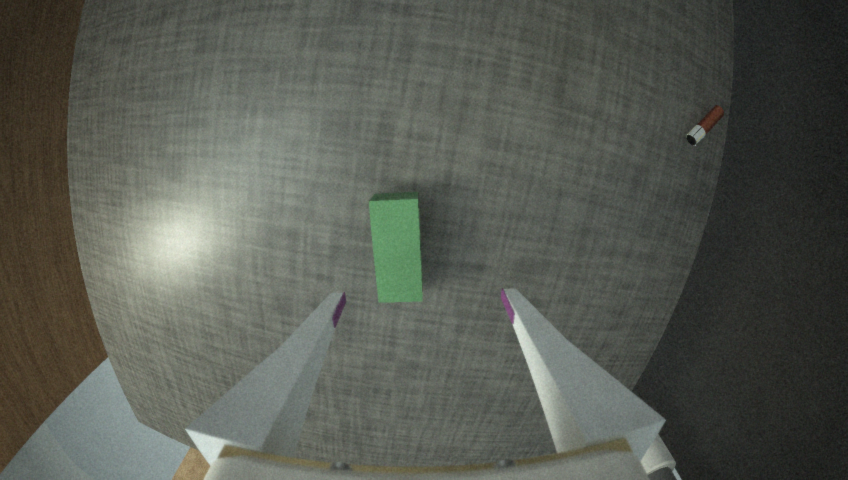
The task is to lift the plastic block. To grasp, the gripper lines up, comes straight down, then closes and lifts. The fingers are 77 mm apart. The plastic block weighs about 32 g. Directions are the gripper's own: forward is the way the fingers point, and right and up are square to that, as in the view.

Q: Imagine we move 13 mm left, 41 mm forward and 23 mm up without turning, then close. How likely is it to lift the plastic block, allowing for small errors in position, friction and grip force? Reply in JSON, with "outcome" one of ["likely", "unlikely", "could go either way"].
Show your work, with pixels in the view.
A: Open fingertips: [335, 229] and [466, 225]
Their height above the table: 12 mm
Way in: clear.
The fingers overlap it by 10 mm from their tips.
Width at the pads: 26 mm
Once gripped, the pads press on it head-on.
Weight: about 32 g
Center of mass: [398, 247], 13 mm horizontally from the middle of where it's gripped
The pads can hold that.
Answer: {"outcome": "likely"}

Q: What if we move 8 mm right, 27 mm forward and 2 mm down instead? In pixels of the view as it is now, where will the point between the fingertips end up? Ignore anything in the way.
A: [437, 276]

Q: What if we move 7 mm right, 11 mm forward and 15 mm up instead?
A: [435, 259]

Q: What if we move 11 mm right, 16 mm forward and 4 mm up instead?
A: [444, 274]

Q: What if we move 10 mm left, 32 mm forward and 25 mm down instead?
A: [408, 306]

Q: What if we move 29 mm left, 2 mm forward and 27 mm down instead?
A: [371, 338]

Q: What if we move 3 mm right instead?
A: [429, 295]

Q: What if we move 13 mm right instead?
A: [449, 295]

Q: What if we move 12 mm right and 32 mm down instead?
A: [447, 347]
